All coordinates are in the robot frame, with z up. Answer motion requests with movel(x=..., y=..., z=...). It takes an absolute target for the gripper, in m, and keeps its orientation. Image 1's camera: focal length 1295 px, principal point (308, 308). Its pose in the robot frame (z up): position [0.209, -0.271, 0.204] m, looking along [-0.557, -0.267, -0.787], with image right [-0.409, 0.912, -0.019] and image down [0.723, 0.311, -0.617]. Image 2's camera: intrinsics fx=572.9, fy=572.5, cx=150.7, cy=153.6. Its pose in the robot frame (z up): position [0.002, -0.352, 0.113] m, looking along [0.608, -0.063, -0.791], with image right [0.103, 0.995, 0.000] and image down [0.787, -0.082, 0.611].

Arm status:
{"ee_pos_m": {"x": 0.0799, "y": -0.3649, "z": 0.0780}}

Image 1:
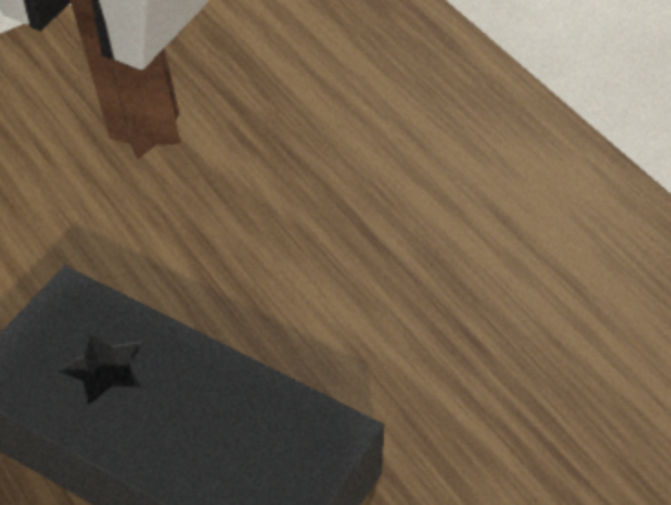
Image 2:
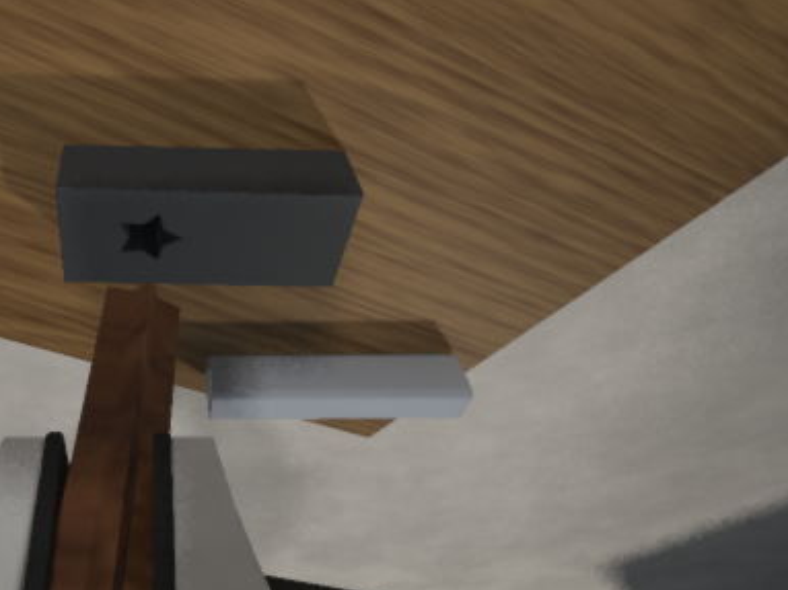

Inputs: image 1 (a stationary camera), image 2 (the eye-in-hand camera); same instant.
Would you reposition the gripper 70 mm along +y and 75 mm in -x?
movel(x=0.0049, y=-0.2949, z=0.0780)
